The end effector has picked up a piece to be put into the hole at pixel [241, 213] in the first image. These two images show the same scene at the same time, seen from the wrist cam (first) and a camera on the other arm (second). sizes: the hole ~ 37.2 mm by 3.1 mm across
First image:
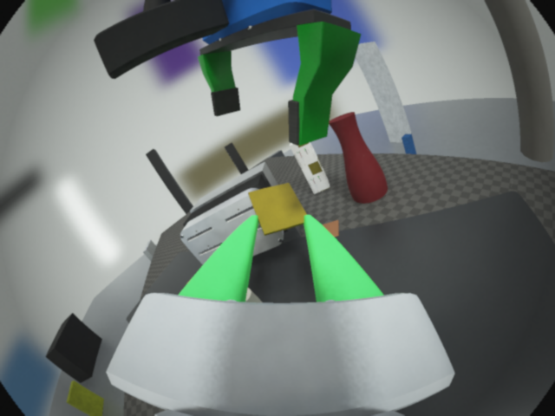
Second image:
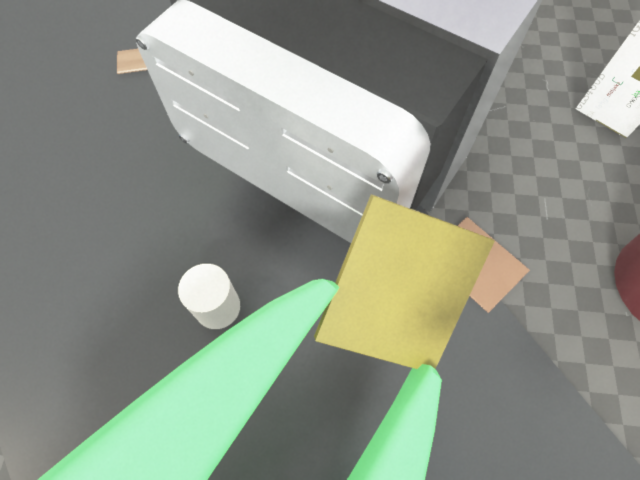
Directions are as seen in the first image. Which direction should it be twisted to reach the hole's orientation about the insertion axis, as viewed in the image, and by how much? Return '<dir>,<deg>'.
counterclockwise,28
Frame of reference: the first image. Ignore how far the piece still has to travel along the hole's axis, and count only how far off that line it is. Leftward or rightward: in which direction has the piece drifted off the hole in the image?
Rightward
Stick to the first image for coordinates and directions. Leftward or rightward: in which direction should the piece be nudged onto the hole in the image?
Leftward
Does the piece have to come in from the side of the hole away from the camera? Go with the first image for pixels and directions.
No
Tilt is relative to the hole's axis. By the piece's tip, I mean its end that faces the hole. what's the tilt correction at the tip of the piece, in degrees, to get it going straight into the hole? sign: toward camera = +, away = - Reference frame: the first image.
-20°
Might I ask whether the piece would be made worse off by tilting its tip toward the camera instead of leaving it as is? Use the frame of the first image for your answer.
Yes
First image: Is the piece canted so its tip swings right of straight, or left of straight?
Left
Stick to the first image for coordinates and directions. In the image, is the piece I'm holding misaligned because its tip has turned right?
No
